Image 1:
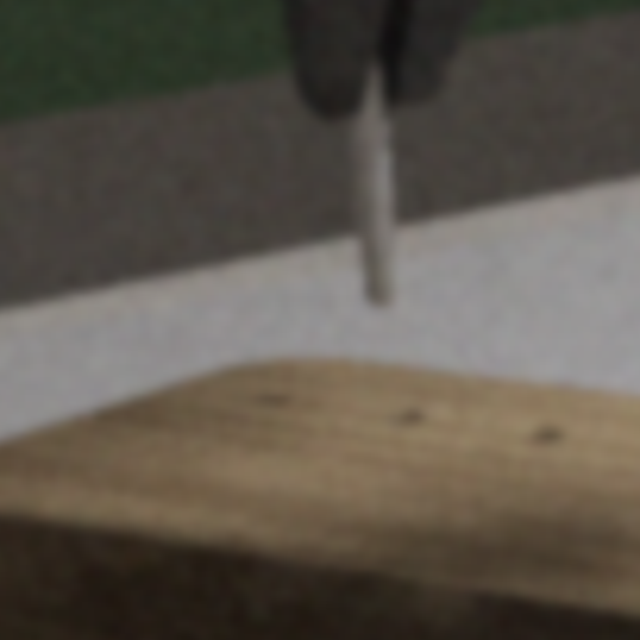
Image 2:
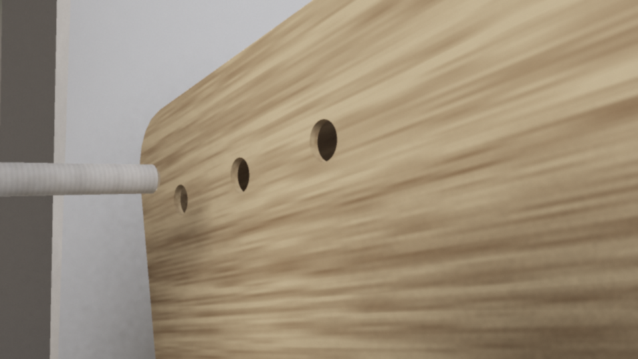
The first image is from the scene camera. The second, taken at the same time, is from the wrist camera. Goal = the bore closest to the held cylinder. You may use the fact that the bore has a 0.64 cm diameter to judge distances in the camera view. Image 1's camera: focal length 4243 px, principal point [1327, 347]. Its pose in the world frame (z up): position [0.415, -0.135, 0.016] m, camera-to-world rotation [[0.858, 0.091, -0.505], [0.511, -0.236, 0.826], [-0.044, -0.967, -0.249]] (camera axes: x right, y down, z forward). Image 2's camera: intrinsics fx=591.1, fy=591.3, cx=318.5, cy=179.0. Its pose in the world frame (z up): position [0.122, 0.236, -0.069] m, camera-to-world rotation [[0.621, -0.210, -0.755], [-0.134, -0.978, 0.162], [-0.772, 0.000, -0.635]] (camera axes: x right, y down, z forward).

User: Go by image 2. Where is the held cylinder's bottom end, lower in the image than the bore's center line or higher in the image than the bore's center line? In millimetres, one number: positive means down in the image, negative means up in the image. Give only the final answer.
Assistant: 1
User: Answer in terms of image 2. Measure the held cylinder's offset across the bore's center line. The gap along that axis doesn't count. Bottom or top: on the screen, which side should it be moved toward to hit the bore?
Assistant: top
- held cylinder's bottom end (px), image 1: [384, 303]
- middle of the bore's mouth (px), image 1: [401, 418]
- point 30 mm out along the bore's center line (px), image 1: [378, 192]
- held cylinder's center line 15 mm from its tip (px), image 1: [372, 189]
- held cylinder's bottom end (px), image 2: [156, 179]
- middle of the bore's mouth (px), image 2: [239, 175]
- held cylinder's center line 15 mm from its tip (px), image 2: [58, 179]
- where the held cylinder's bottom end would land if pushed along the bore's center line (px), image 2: [239, 179]
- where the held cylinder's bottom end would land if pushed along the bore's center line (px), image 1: [396, 419]
